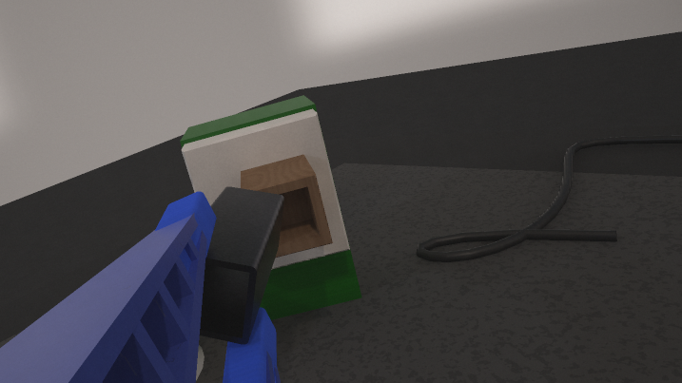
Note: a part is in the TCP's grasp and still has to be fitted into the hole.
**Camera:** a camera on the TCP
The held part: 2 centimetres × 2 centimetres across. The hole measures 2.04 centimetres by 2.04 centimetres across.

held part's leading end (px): [251, 219]
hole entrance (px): [287, 218]
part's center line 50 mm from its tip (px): [212, 293]
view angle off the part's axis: 23 degrees
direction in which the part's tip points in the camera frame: [0.21, -0.24, 0.95]
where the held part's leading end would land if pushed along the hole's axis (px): [249, 200]
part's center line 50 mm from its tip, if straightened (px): [256, 292]

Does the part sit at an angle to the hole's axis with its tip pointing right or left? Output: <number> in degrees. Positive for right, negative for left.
12

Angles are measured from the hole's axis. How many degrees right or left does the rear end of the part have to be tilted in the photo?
12° right.

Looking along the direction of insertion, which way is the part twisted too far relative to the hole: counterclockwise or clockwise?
clockwise

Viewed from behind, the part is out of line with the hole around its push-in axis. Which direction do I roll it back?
Counterclockwise

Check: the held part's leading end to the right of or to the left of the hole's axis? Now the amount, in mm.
left, 12.4 mm

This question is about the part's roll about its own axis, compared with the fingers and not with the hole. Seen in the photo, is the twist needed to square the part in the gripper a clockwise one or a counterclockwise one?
It's a counterclockwise twist.

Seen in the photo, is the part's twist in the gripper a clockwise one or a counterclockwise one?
It's a clockwise twist.

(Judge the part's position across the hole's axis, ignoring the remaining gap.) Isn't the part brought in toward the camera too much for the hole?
Yes
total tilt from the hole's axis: 12 degrees
